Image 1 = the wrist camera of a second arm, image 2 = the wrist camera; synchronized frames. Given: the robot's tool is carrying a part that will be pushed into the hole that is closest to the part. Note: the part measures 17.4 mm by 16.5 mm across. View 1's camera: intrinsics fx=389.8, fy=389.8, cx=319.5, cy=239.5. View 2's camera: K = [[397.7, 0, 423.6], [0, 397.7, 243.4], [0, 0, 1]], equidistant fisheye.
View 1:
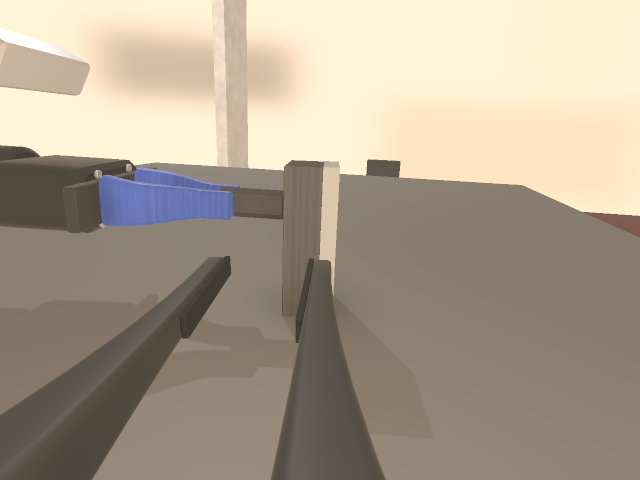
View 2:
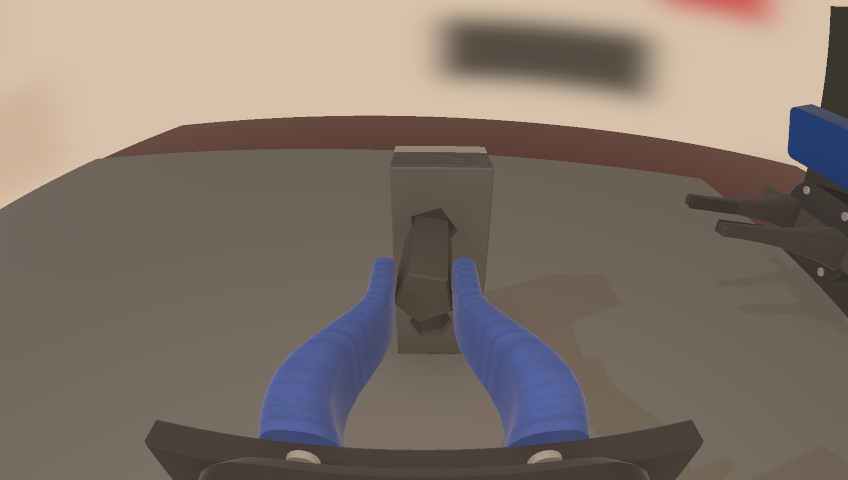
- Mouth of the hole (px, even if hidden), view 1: (287, 203)
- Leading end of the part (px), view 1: (284, 205)
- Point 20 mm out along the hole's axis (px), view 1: (253, 201)
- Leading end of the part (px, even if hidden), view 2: (429, 236)
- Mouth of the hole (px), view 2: (432, 230)
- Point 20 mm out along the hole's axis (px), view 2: (432, 257)
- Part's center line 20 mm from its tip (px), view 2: (427, 263)
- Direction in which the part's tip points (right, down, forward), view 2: [0.05, -0.46, 0.89]
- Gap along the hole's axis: 1.7 mm
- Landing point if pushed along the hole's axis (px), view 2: (429, 234)
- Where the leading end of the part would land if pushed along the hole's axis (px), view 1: (287, 205)

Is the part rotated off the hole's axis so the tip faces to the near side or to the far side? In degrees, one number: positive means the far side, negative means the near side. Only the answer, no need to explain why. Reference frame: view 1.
-2.2

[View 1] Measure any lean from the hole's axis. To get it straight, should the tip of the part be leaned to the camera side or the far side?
Lean it 2.2° to the far side.

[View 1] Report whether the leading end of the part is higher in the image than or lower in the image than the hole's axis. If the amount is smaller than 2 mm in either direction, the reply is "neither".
neither

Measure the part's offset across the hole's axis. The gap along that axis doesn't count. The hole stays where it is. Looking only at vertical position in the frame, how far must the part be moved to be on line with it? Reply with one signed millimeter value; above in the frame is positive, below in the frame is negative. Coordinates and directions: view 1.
+1.4 mm

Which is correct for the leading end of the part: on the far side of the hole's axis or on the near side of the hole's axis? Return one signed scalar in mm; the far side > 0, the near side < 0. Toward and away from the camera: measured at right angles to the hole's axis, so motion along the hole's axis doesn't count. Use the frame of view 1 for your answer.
1.3

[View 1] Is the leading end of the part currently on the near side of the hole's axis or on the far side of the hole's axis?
Far side

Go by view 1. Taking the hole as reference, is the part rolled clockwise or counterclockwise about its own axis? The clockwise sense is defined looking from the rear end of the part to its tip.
Clockwise

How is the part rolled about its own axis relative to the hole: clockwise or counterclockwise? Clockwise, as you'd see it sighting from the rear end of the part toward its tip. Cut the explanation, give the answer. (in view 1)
Clockwise

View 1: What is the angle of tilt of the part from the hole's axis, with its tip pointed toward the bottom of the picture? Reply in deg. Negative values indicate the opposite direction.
1.3
